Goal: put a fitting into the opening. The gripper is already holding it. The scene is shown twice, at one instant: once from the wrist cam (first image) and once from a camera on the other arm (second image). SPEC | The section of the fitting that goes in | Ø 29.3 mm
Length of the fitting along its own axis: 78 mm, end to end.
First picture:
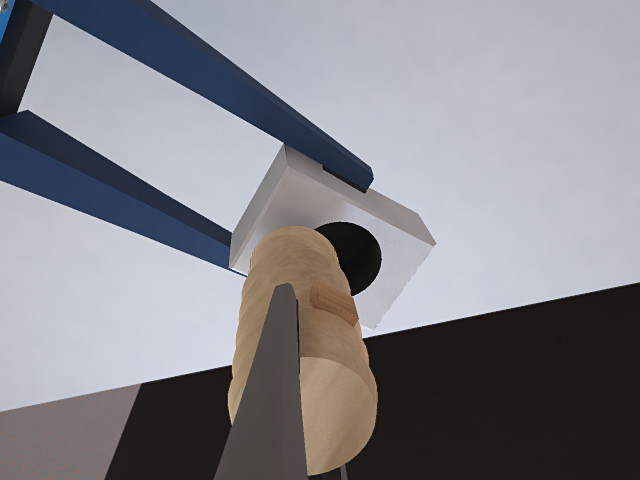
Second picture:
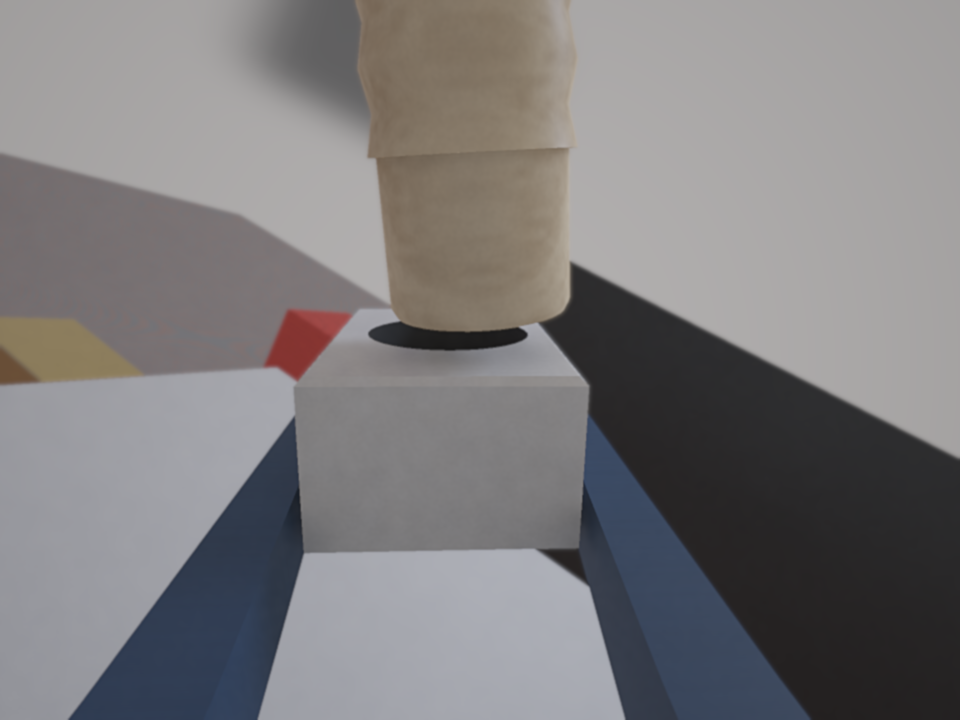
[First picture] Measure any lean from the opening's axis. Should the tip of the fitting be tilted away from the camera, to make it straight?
No

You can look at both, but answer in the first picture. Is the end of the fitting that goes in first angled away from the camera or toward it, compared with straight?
away

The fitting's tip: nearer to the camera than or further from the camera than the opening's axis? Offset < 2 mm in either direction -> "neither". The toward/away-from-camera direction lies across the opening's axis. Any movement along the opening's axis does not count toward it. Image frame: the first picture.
nearer
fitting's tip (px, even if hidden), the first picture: (294, 266)
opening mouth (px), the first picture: (338, 261)
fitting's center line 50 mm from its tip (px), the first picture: (299, 346)
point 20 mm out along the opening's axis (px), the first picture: (346, 292)
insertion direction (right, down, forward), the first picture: [-0.10, -0.45, 0.89]
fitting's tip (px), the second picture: (480, 307)
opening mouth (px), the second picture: (448, 332)
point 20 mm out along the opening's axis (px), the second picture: (448, 226)
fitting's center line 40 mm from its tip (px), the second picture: (466, 36)
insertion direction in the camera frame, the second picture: [-0.02, 0.97, 0.25]
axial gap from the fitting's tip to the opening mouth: 7 mm
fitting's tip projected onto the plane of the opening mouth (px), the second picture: (479, 350)
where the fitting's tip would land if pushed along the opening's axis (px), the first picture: (292, 255)

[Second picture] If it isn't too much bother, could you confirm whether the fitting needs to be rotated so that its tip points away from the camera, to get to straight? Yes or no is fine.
No

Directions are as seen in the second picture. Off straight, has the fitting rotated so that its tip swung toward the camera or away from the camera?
Away from the camera
